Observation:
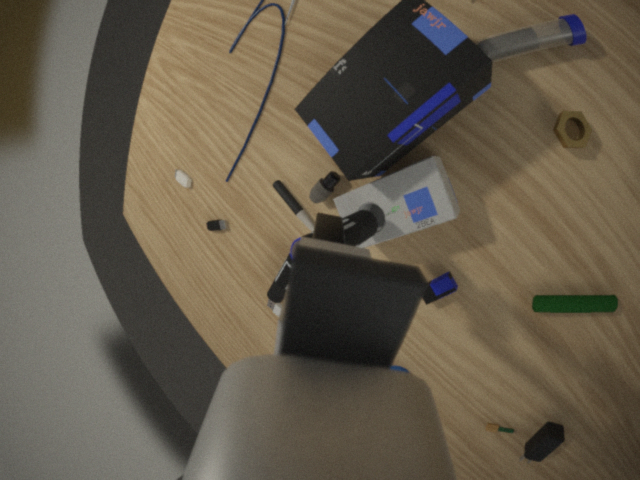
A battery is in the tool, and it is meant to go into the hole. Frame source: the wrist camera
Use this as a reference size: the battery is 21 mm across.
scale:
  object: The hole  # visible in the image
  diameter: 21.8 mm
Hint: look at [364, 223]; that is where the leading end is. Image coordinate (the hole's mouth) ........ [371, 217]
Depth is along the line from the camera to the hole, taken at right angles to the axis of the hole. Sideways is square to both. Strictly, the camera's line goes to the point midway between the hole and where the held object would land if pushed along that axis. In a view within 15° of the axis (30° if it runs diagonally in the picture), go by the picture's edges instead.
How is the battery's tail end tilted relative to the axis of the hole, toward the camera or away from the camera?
Away
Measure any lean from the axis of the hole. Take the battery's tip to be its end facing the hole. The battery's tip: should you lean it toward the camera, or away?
away
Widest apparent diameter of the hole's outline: 29 px
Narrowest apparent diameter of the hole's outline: 26 px
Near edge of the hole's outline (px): [382, 211]
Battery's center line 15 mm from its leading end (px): [355, 229]
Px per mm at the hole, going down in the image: 1.3
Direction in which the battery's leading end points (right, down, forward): [0.56, -0.29, 0.77]
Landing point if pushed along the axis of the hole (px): [371, 220]
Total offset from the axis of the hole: 2.0 mm
